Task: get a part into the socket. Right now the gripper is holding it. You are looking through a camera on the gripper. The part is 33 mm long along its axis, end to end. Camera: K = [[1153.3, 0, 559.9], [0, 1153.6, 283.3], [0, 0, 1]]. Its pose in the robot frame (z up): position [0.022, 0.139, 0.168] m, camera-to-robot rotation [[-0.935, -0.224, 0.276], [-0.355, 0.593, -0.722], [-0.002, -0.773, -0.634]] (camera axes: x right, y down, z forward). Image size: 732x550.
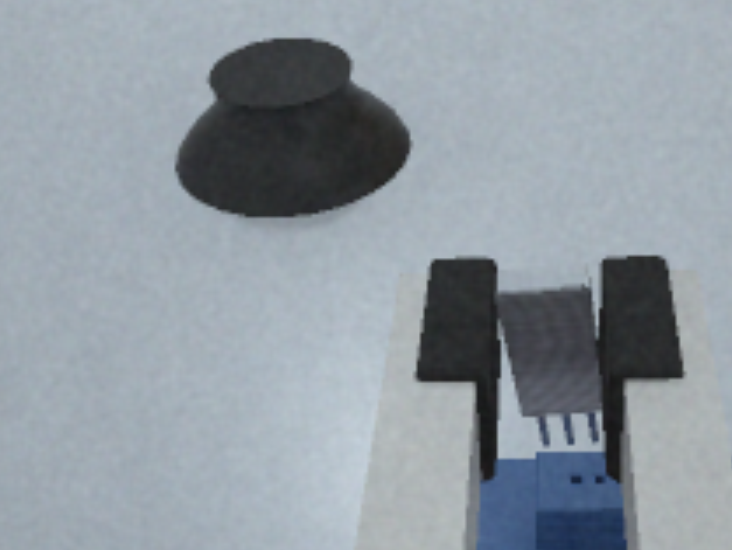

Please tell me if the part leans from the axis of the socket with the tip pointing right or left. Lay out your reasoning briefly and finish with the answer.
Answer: Tip at [570, 441]
30 mm back along its center line: [544, 295]
If it were straight, that would be at [571, 278]
The difference has a component of 26.9 px left
At about 7.93 px/mm, that's 26.9 / 7.93 = 3.4 mm
Its rear end leans asin(3.4 / 30) = 7° that way, so its tip points right
Answer: Right
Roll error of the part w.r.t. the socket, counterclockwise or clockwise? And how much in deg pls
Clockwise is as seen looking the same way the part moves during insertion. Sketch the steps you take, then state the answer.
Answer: Across its tip, its midline runs from [543, 443] to [598, 439]
Matched to the socket, that would run from [543, 443] to [598, 438]
So it's rolled about 1° clockwise
Answer: Clockwise, 1°
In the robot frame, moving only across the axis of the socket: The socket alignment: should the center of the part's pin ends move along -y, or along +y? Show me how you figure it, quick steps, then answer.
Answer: Move right ≈ 4.3 mm, along [-0.95, -0.33, 0.00]
Move to the far side ≈ 1.0 mm, along [0.33, -0.95, 0.00]
y: 4.3 × -0.33 + 1.0 × -0.95 = -2.4 mm
Answer: -y
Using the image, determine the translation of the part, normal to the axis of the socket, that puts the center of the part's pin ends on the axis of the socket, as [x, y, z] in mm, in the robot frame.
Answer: [-3.7, -2.3, 0.0]
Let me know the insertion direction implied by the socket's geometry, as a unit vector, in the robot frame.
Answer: [0.00, 0.00, -1.00]
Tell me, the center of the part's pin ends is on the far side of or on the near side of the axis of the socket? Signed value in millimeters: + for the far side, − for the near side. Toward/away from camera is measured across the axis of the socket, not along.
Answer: -1.0
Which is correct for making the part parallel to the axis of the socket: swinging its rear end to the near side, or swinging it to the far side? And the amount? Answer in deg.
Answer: Far side, 6°
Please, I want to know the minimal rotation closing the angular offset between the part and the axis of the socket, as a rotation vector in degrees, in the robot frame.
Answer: [8, -4, 0]
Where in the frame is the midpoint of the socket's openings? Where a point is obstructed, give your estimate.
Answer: [599, 479]
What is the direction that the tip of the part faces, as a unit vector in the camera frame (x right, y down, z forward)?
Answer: [0.12, 0.70, 0.70]
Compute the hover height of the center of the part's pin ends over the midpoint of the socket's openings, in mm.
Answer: 9.2 mm
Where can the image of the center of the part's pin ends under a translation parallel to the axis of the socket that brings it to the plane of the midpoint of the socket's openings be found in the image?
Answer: [570, 483]
